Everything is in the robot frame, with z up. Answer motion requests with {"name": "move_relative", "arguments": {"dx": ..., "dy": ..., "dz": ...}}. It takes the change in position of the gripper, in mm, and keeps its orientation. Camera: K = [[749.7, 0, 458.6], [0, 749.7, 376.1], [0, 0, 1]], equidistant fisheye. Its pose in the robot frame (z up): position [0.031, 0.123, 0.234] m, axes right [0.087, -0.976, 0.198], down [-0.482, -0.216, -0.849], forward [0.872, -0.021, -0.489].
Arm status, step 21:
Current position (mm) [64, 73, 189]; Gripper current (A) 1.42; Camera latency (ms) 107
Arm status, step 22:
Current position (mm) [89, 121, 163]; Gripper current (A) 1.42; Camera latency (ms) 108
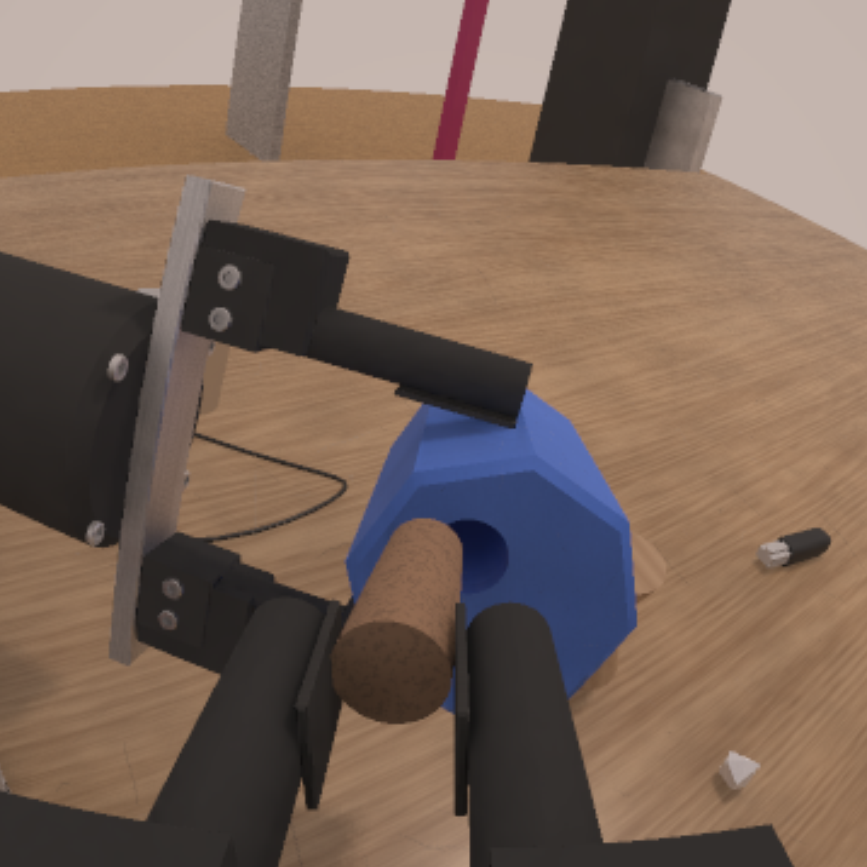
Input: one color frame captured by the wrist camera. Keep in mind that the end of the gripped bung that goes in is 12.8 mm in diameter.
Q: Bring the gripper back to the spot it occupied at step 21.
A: {"name": "move_relative", "arguments": {"dx": -25, "dy": -48, "dz": 26}}
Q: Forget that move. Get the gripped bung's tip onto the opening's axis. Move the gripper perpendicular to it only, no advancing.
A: {"name": "move_relative", "arguments": {"dx": -1, "dy": -7, "dz": -2}}
